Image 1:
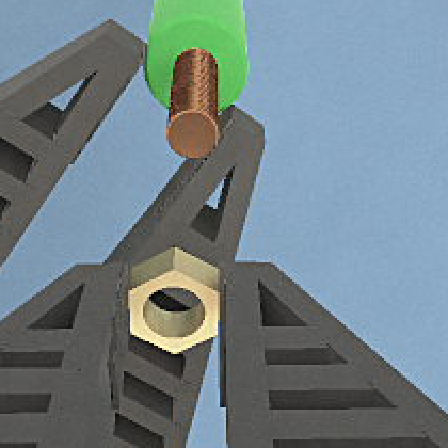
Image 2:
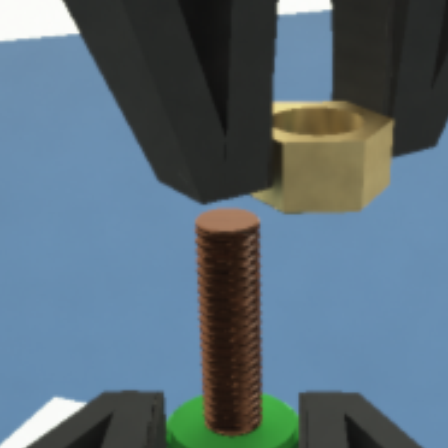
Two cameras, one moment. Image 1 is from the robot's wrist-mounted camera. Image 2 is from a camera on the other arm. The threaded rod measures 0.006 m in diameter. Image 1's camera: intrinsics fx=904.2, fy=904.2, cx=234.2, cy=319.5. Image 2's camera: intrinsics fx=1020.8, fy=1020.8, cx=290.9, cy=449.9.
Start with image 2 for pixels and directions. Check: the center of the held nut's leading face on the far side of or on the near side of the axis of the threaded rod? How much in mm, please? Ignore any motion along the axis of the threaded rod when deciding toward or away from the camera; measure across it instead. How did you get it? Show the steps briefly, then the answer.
Image 2: leading end at (314, 190), threaded rod at (227, 219)
Image 1: leading end at (175, 287), threaded rod at (192, 135)
Let g be the gap along the axis, d the offset away from image 2's camera, and s the offset to the right in image 2
s ≈ 7.1 mm
In image 2 it looks 1.9 mm out along the axis: 0.93 g + 0.36 d - 0.01 s = 1.9
In image 1 it looks 17.0 mm out along the axis: 0.4 g - 0.78 d + 0.48 s = 17.0
Solving: g = 7.4 mm, d = -13.6 mm
Final answer: 13.6 mm to the near side
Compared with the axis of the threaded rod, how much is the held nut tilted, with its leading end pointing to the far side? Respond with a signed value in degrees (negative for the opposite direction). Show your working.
If it were straight, the held nut would be seen about 70° from end-on
It's seen about 70° from end-on
Its rear end leans 70 - 70 = 0°
Final answer: 0
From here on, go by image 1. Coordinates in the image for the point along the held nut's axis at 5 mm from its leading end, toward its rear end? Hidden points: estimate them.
(174, 312)
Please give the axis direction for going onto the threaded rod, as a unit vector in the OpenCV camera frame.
[-0.02, -0.57, 0.82]
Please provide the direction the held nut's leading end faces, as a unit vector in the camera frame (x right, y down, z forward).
[-0.02, -0.57, 0.82]
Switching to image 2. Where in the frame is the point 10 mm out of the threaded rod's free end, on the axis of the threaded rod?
(223, 104)
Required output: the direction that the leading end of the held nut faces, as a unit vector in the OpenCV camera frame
[-0.01, 0.83, 0.56]
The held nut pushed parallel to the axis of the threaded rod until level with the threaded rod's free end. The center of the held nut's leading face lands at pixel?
(312, 284)
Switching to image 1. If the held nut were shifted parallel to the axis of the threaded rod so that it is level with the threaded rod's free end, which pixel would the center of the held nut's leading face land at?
(177, 253)
